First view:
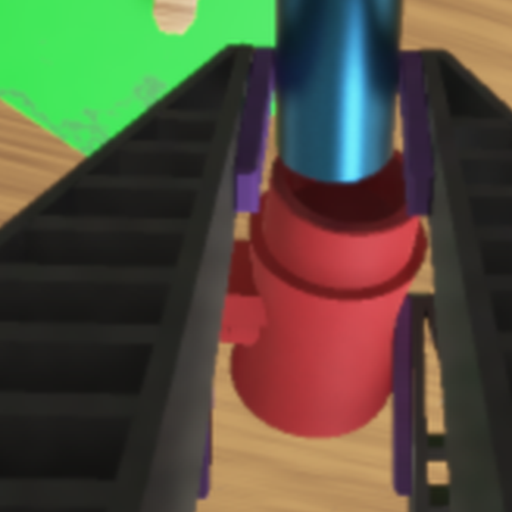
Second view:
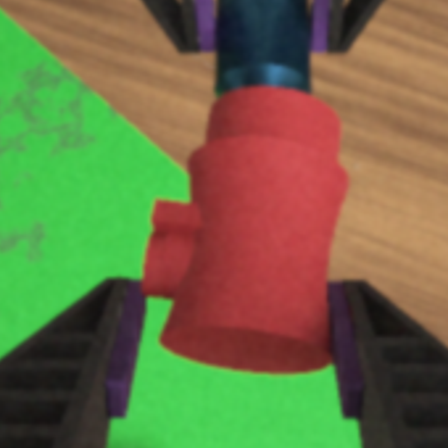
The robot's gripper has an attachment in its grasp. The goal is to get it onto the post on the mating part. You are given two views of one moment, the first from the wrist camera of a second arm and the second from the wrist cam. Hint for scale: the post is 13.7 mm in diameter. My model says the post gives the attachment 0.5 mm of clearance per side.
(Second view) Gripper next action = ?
Tilt the attachment's rear end 7° right, pivoting on its leading end. Move the attachment 2 mm left and 1 mm away from the camera. Then slide it straight on.
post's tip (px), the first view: (334, 154)
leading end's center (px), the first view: (348, 178)
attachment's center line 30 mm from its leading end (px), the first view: (315, 351)
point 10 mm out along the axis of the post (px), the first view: (332, 219)
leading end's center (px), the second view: (275, 120)
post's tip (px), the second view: (262, 104)
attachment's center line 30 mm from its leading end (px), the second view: (248, 330)
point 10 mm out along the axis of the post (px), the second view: (262, 168)
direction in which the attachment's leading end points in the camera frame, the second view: [0.12, -0.92, 0.36]
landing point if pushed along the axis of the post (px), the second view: (275, 101)
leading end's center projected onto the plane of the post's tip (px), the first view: (349, 158)
